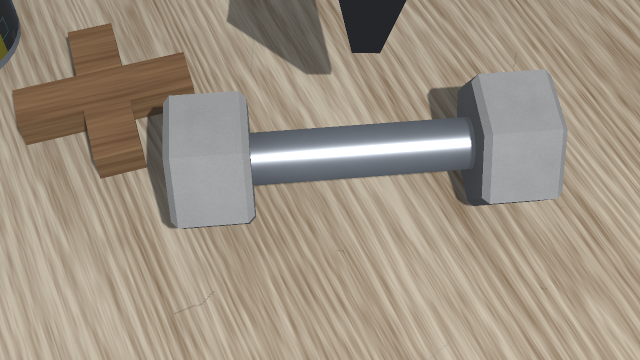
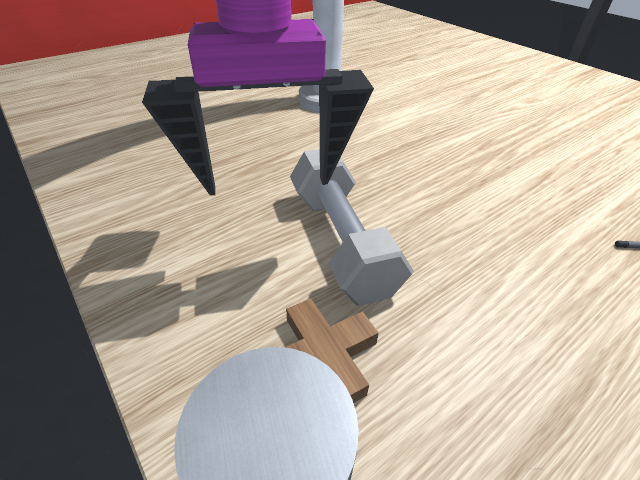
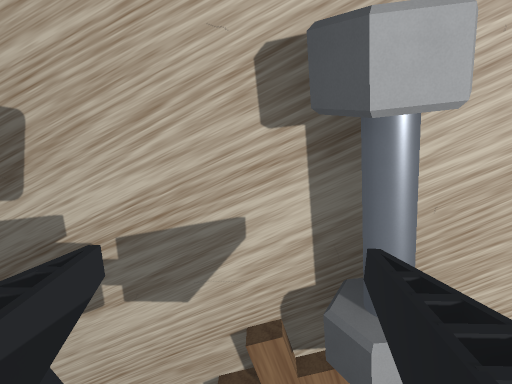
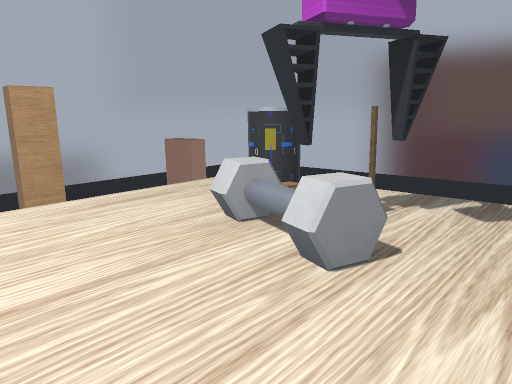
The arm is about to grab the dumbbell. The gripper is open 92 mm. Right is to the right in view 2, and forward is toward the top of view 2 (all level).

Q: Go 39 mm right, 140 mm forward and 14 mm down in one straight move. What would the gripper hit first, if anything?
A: Nothing
